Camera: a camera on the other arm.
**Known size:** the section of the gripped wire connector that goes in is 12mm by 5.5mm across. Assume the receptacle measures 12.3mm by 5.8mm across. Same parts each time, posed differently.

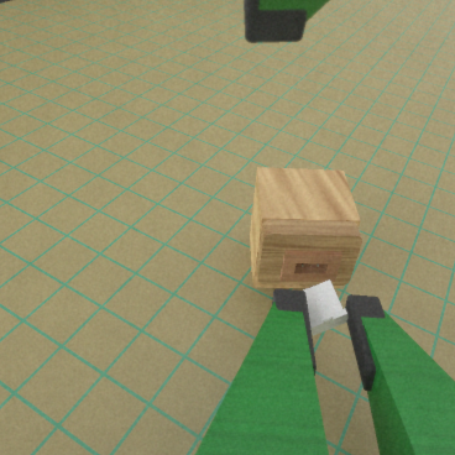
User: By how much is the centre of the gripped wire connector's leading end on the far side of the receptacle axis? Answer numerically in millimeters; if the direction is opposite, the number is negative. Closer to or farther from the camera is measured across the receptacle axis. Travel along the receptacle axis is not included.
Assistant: -2.3
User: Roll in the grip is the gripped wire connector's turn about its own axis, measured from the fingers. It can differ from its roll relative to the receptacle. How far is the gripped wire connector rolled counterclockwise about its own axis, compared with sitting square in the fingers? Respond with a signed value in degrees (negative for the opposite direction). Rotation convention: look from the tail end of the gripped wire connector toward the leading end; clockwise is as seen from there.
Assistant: 21
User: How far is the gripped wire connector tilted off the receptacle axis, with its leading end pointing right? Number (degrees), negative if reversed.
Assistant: -10
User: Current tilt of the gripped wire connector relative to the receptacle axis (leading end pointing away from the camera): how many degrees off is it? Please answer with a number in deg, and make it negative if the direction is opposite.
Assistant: -8
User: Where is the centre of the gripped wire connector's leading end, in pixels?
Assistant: [315, 289]
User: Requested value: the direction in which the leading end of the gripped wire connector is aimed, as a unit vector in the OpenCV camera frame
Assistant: [-0.26, -0.65, 0.72]

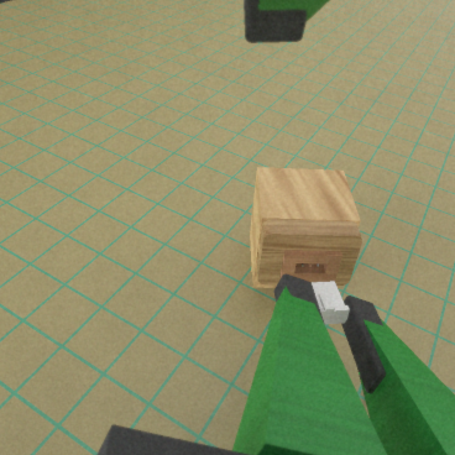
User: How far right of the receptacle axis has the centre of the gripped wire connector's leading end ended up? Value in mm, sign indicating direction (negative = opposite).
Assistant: 0.8
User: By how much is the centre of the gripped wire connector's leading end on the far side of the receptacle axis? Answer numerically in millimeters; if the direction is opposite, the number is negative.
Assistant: -3.9
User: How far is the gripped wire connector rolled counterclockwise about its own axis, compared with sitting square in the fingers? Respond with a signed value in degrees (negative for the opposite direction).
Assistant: 21
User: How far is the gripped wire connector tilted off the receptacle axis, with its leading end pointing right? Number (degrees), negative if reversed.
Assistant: -7
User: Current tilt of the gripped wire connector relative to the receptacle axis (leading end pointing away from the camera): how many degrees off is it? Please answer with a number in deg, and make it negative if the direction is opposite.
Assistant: 7
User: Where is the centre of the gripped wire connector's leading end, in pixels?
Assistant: [316, 287]
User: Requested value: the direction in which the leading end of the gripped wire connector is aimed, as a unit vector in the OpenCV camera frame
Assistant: [-0.15, -0.47, 0.87]

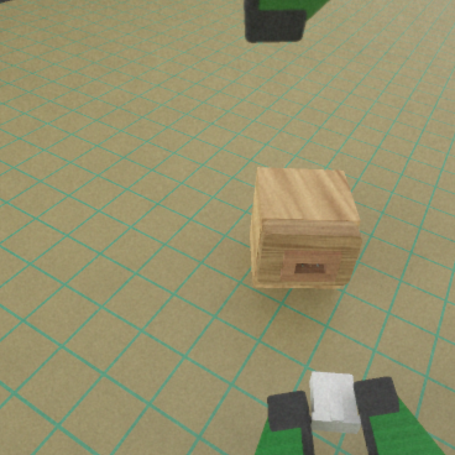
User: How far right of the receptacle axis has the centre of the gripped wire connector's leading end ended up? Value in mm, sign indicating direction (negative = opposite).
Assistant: -0.3
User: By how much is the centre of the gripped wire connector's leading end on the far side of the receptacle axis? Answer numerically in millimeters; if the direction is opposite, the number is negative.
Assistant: -3.3
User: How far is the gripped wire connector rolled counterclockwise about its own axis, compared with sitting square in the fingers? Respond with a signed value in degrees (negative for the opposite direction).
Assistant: -16
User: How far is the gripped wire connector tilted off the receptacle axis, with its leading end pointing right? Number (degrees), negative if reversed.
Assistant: 6
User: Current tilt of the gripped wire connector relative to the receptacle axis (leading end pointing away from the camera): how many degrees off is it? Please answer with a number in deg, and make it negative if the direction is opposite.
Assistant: 2
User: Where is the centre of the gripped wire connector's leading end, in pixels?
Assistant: [330, 377]
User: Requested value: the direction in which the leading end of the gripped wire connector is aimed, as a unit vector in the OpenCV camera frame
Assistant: [0.05, -0.59, 0.80]

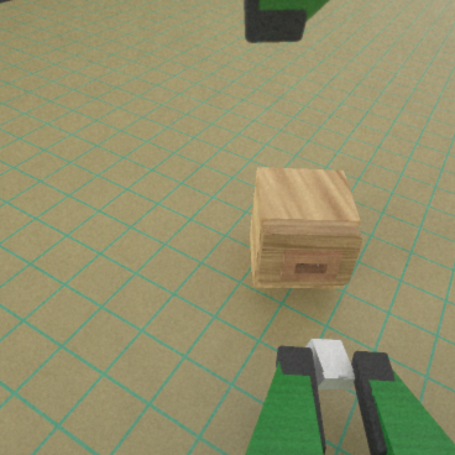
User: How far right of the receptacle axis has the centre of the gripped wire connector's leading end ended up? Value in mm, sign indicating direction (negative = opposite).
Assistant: -1.0
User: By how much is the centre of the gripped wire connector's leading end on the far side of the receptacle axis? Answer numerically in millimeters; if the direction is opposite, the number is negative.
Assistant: 4.4
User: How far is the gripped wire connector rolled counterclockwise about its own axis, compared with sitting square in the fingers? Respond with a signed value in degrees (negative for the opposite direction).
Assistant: -20
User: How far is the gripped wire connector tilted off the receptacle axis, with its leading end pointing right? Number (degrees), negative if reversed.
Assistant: -10
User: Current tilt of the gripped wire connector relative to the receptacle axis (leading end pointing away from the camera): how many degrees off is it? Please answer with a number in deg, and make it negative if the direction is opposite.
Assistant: -2
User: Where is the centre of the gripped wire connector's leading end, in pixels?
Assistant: [322, 343]
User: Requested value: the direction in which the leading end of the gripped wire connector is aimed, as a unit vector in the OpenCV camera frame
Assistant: [-0.24, -0.59, 0.77]

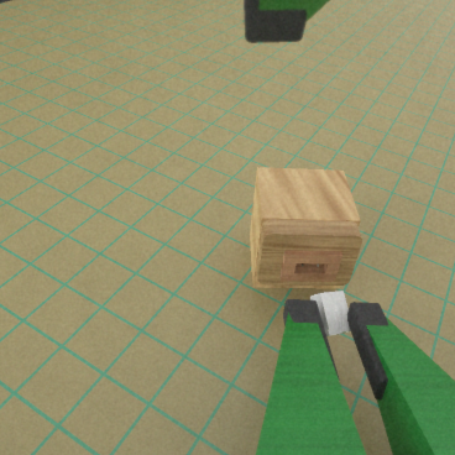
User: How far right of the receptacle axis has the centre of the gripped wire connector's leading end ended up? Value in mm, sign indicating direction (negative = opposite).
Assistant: 3.9
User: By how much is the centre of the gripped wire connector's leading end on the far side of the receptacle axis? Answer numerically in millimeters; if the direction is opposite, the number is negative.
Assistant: 1.3
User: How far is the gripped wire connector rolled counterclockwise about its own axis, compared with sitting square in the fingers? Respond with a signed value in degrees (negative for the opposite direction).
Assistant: -28
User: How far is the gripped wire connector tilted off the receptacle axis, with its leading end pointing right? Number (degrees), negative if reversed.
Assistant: -2
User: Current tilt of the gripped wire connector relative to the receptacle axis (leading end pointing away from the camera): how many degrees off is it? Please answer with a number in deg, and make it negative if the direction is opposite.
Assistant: -31
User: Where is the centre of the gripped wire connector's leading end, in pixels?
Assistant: [326, 293]
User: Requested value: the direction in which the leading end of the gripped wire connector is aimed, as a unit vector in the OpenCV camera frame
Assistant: [-0.19, -0.90, 0.39]
